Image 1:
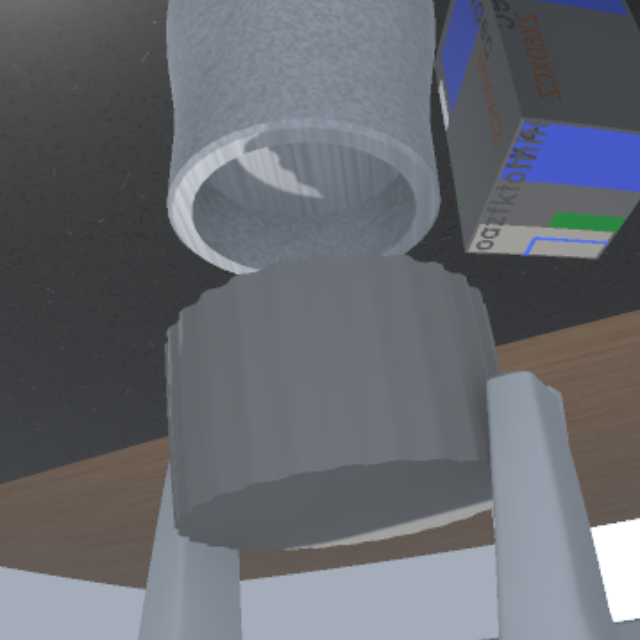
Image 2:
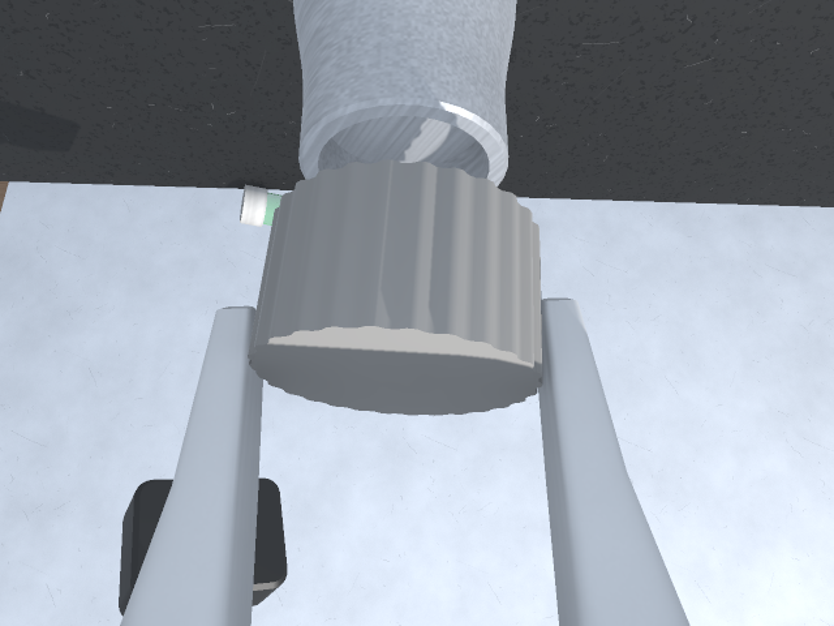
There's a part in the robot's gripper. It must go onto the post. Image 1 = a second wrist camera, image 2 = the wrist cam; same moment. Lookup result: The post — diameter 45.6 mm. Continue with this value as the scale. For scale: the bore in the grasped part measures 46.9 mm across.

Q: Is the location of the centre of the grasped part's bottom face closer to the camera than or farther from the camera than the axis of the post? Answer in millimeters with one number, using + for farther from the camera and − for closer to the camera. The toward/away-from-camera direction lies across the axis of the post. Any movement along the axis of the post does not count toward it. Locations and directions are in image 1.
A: +5.8
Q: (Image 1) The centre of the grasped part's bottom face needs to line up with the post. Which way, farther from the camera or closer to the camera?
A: closer
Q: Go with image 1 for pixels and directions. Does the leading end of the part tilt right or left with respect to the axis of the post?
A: left
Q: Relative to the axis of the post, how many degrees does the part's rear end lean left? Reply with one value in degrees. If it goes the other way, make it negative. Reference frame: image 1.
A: -4.5
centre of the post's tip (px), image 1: x=304, y=216
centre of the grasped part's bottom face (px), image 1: x=327, y=340
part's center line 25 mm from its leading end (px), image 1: x=347, y=491
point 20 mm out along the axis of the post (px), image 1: x=307, y=322
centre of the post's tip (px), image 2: x=403, y=171
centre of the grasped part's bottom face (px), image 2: x=406, y=242
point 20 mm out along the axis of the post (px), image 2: x=403, y=254
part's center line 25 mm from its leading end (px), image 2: x=396, y=362
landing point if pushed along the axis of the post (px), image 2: x=407, y=154
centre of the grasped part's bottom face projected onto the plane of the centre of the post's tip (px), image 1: x=322, y=234
